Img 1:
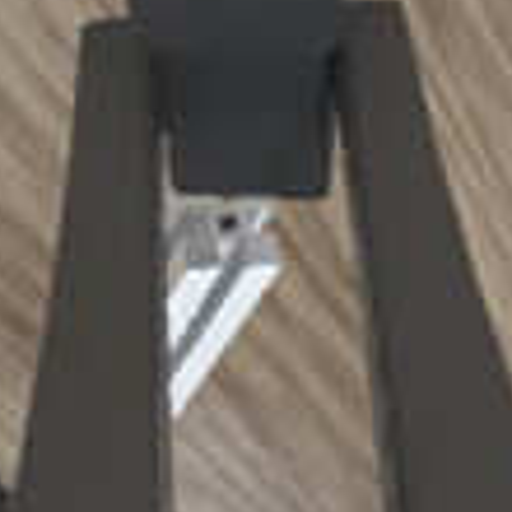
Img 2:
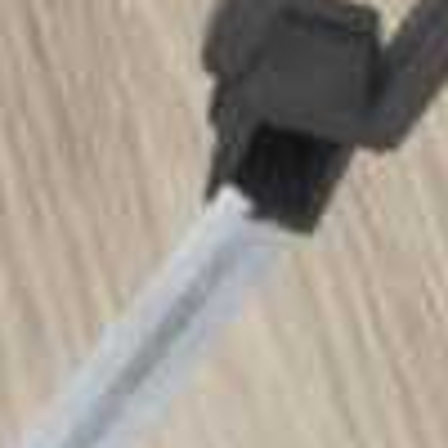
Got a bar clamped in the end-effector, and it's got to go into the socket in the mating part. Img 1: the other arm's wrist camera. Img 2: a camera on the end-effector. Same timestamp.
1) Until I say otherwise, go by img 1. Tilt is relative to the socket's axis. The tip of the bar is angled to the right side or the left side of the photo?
It is angled to the right side.
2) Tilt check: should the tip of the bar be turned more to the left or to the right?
left
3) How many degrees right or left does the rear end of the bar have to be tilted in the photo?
16° right.
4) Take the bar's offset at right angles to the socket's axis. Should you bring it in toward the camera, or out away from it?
In toward the camera
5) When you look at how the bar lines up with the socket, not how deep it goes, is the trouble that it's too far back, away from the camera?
Yes
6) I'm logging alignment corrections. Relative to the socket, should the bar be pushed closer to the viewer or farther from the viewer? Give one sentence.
It should be pushed closer to the viewer.
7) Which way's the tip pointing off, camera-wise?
Toward the camera.
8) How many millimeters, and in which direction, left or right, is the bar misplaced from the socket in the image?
3.7 mm, left
